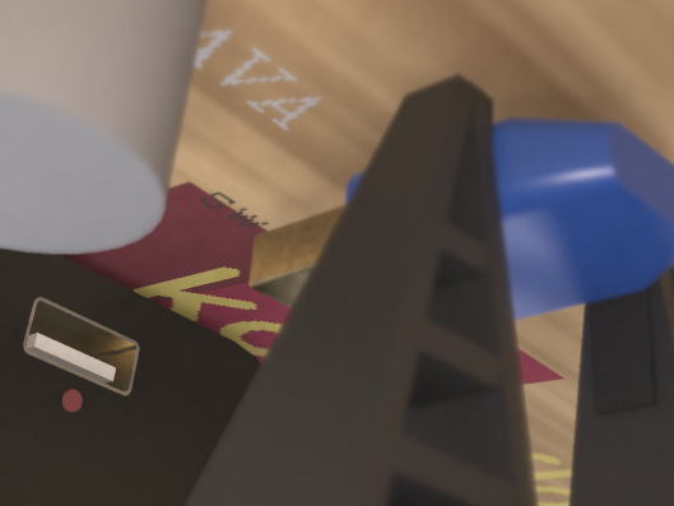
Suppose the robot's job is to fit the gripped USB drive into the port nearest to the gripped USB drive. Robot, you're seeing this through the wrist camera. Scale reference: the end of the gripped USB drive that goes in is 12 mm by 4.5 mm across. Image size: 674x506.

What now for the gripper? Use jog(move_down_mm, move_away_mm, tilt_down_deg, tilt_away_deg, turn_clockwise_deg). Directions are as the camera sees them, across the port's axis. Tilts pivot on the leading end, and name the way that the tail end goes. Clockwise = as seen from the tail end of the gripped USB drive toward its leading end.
jog(0.0, 0.0, 1, -1, 1)
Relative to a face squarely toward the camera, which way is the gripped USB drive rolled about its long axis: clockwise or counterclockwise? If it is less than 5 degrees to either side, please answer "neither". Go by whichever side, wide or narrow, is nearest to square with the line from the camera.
Clockwise
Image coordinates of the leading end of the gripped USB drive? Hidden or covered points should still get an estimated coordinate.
(302, 287)
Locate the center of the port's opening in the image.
(83, 347)
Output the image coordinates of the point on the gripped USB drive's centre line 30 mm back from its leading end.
(631, 190)
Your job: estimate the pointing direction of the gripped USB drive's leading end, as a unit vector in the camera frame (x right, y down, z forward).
[-0.70, 0.34, 0.62]
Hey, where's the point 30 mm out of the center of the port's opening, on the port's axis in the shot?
(310, 286)
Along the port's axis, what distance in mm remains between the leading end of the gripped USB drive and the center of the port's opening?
29.1 mm
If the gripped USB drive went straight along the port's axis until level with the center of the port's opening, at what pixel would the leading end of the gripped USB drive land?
(83, 346)
